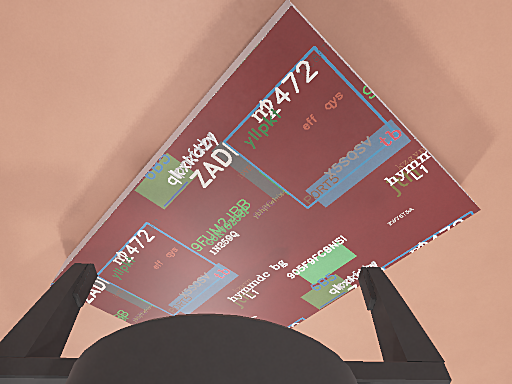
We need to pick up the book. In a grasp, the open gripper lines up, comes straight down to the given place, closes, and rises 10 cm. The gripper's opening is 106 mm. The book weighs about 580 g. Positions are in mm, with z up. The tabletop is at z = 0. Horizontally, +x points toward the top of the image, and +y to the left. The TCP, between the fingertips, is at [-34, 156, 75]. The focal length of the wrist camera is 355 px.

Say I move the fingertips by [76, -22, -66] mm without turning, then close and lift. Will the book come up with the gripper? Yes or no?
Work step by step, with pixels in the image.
Open fingertips: [159, 33] and [403, 37]
Their height above the table: 9 mm
Way in: clear.
The fingers overlap it by 15 mm from their tips.
They meet a corner or a slope.
That's too steep for friction to hold.
Answer: No

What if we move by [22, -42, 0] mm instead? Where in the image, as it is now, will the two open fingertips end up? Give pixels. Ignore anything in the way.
[196, 227] and [483, 231]

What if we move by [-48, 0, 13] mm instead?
[113, 365] and [348, 368]
